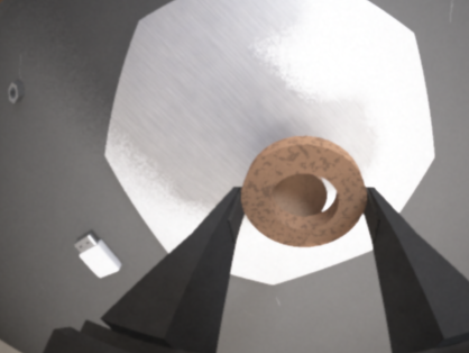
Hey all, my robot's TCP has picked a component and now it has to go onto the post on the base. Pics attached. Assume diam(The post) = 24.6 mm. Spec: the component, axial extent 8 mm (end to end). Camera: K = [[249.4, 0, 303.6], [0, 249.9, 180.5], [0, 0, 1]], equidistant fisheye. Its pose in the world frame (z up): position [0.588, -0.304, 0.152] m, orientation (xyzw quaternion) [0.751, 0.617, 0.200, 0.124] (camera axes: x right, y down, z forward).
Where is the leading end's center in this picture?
x=304, y=191
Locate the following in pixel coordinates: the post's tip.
x=299, y=199
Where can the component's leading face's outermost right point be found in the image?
x=362, y=179
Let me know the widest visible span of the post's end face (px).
58
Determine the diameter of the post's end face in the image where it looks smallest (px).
49
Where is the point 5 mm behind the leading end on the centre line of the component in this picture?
x=304, y=198
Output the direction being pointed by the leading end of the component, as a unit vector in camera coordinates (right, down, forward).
[0.00, -0.52, 0.86]
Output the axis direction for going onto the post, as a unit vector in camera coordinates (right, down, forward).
[-0.15, -0.43, 0.89]
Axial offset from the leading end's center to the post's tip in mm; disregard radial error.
4.1 mm
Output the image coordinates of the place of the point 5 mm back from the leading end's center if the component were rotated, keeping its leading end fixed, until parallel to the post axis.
x=305, y=197
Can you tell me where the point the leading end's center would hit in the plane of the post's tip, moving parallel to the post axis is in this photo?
x=302, y=186
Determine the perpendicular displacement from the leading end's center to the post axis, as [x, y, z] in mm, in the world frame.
[5.7, -2.3, 0.0]
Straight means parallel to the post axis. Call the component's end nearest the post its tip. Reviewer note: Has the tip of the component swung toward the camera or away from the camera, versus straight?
The tip has swung 3° toward the camera.
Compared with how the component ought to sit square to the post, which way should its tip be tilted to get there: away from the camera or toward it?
Away from the camera
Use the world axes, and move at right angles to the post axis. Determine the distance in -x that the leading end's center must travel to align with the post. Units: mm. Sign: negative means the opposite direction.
-5.7
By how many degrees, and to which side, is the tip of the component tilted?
9° to the right
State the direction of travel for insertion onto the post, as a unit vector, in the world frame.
[0.00, 0.00, -1.00]
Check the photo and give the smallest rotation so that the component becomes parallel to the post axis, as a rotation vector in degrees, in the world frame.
[-9, -4, 0]
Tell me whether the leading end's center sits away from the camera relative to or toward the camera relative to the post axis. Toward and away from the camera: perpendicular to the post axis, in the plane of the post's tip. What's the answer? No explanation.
Toward
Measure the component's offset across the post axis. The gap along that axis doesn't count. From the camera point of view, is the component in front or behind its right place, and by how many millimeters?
In front, 5.5 mm
